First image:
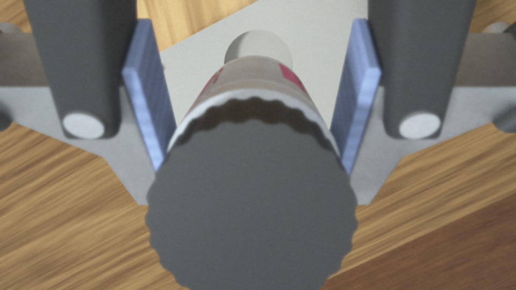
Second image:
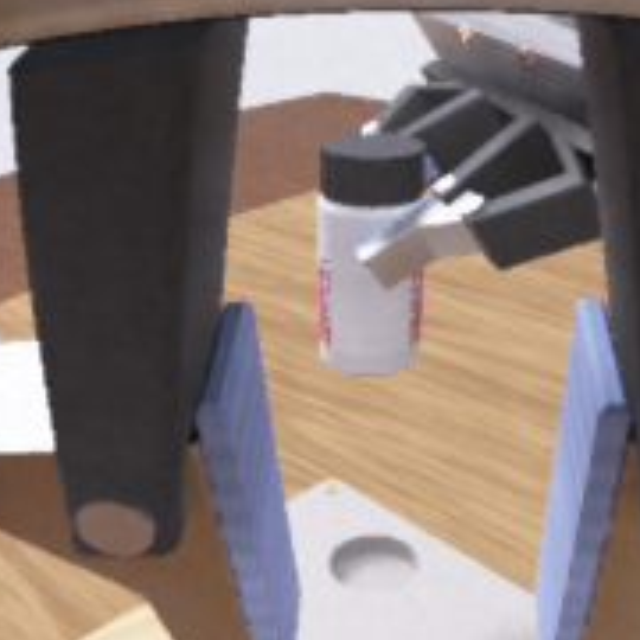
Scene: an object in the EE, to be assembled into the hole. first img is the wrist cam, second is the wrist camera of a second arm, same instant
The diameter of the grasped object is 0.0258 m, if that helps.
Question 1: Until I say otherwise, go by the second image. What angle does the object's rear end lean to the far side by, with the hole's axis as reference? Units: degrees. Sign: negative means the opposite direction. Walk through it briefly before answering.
If it were straight, the object would be seen about 63° from end-on
It's seen about 62° from end-on
Its rear end leans 63 - 62 = 1° to the near side, so its leading end points to the far side
Final answer: -1
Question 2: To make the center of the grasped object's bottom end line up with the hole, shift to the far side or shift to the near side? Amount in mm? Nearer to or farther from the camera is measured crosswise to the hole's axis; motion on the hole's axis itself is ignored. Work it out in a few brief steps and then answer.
Leading end at (370, 356), hole at (373, 562)
Gap along the axis ≈ 69.6 mm
Pushed straight in, it lands at (371, 564)
Its miss has a component of 1.7 px to the near side
Scale that way ≈ 2.11 px/mm
Offset = 1.7 / 2.11 = 0.8 mm
Final answer: far side, 0.8 mm
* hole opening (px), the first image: (258, 65)
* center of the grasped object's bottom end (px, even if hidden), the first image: (255, 107)
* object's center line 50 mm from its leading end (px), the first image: (252, 197)
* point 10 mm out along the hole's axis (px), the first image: (257, 68)
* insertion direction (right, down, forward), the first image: [0.02, -0.32, 0.95]
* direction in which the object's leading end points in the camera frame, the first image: [0.00, -0.32, 0.95]
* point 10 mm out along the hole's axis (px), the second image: (373, 536)
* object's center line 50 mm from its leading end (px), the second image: (372, 171)
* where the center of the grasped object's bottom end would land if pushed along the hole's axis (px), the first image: (259, 67)
